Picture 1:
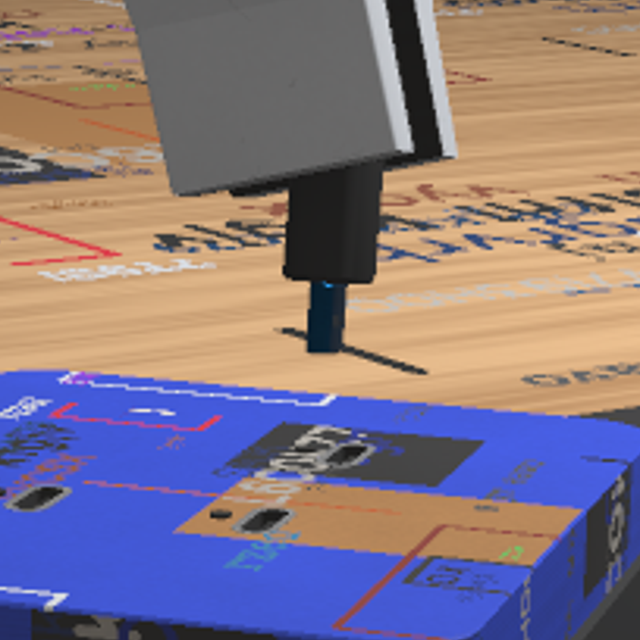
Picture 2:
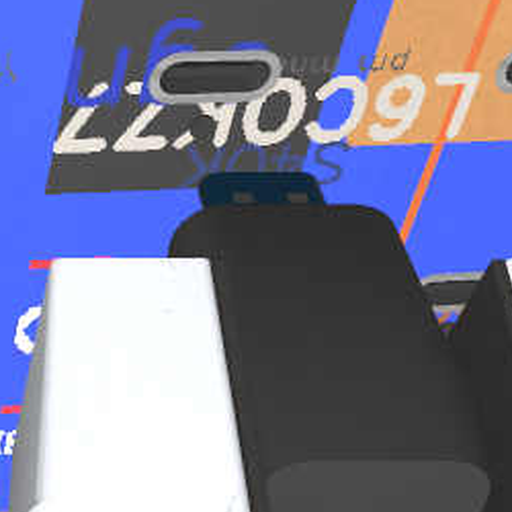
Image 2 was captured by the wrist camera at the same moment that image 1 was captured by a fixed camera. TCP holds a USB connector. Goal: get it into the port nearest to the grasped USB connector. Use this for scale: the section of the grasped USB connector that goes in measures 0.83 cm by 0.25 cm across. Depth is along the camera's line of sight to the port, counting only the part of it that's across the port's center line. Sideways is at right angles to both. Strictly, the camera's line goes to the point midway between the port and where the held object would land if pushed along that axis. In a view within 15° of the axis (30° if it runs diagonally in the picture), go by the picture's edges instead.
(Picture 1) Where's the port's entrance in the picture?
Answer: (346, 455)

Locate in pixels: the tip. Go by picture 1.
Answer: (323, 353)

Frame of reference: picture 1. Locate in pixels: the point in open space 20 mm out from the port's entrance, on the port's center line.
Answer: (352, 254)

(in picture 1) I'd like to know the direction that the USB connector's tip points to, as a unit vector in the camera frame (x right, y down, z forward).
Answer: [-0.08, 0.99, 0.12]

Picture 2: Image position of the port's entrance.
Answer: (215, 77)

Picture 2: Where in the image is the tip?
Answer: (256, 185)

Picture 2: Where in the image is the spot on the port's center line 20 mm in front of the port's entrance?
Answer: (324, 242)

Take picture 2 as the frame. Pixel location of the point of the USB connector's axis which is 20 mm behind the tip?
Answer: (325, 376)

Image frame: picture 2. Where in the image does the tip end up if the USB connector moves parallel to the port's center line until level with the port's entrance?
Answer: (207, 107)

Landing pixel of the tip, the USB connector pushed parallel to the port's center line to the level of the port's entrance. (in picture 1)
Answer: (321, 452)

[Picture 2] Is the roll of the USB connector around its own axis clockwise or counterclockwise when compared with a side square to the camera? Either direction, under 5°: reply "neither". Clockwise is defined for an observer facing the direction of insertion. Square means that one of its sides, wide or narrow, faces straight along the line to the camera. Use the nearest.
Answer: Clockwise

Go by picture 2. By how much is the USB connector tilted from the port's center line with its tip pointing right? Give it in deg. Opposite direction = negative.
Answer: 7.4

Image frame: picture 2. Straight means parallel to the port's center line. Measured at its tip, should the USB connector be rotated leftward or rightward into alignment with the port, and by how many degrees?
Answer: Leftward, 7.4°

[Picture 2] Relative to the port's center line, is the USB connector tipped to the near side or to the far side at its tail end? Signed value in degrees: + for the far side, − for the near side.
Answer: -6.2

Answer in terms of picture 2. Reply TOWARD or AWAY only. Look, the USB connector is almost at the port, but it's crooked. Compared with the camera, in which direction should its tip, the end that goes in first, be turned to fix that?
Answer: TOWARD

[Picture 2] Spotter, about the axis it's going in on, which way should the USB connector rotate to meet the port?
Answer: Clockwise

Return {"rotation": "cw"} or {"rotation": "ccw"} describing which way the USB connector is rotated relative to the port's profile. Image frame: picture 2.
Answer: {"rotation": "ccw"}

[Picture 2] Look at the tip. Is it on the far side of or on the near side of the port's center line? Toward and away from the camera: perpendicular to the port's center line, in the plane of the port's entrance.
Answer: Far side

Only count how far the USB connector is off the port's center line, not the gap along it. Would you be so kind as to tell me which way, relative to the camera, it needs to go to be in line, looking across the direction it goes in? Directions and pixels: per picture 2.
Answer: Toward the camera

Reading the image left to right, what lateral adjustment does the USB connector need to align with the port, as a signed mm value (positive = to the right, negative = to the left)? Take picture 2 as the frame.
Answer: +1.6 mm

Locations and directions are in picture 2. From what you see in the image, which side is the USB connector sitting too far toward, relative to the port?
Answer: The left

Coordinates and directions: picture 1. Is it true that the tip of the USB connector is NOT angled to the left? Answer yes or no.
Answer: no

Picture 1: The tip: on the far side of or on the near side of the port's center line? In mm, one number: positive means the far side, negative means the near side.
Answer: 0.7
